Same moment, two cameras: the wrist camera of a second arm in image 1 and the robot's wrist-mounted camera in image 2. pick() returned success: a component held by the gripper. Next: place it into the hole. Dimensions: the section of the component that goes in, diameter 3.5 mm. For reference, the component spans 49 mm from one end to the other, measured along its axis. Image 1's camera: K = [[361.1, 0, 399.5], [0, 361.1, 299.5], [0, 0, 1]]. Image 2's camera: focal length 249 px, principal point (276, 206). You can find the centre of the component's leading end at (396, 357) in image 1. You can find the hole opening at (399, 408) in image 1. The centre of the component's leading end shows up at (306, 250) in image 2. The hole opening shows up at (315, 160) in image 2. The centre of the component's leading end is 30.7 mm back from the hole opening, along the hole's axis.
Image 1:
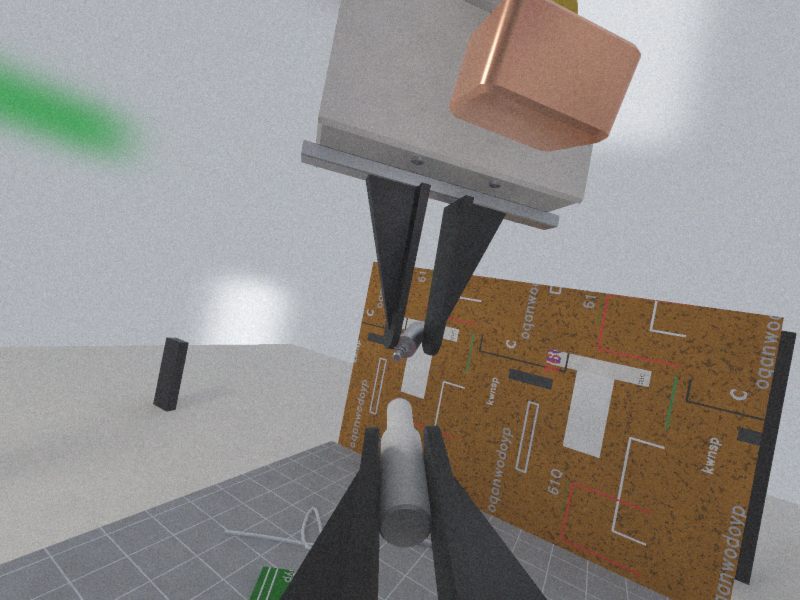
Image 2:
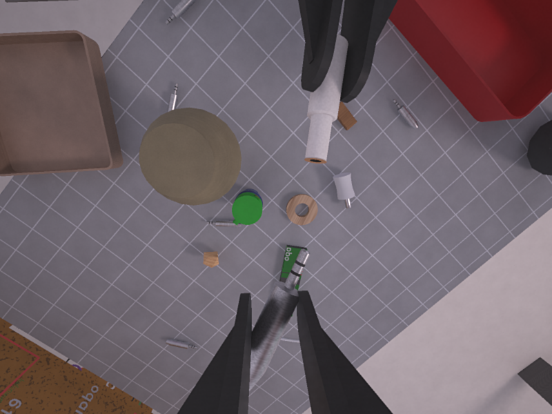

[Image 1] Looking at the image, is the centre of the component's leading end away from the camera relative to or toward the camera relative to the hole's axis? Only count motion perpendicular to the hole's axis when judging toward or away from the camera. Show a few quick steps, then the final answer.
Image 1: tip at (396, 357), hole at (399, 408)
Image 2: tip at (306, 250), hole at (315, 160)
Let g be the gap along the axis, d the offset away from image 1's camera, and s the offset to the right in image 1
s ≈ -0.1 mm
In image 1 it looks 18.7 mm out along the axis: 0.53 g - 0.85 d = 18.7
In image 2 it looks 29.5 mm out along the axis: 0.98 g + 0.19 d - 0.1 s = 29.5
Solving: g = 30.7 mm, d = -2.9 mm
So: toward
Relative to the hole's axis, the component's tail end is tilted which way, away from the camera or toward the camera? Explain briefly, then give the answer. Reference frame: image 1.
Tip at (396, 357)
30 mm back along its center line: (412, 337)
If it were straight, that would be at (395, 330)
The difference has a component of 6.5 px away from the camera
At about 2.03 px/mm, that's 6.5 / 2.03 = 3.2 mm
Its tail end leans asin(3.2 / 30) = 6° that way, so its tip points toward the camera
So: away
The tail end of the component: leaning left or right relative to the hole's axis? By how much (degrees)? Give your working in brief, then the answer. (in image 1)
Tip at (396, 357)
30 mm back along its center line: (412, 337)
If it were straight, that would be at (395, 330)
The difference has a component of 17.4 px right
At about 2.16 px/mm, that's 17.4 / 2.16 = 8.1 mm
Its tail end leans asin(8.1 / 30) = 16° that way, so its tip points left
So: 16° right
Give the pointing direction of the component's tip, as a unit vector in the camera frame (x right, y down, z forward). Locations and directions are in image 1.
[-0.24, 0.16, -0.96]
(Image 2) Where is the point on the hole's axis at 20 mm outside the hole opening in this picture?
(306, 217)
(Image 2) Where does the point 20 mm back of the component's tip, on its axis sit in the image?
(280, 304)
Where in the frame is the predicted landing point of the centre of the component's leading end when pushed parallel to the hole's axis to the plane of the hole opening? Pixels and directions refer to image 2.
(319, 159)
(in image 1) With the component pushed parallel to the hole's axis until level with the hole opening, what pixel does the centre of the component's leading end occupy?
(398, 400)
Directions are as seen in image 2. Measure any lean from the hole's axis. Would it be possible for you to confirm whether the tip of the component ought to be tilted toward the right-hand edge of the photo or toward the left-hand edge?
It ought to be tilted toward the left-hand edge.
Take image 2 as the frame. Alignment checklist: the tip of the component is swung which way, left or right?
right
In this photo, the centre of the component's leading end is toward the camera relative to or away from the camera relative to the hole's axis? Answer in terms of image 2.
toward
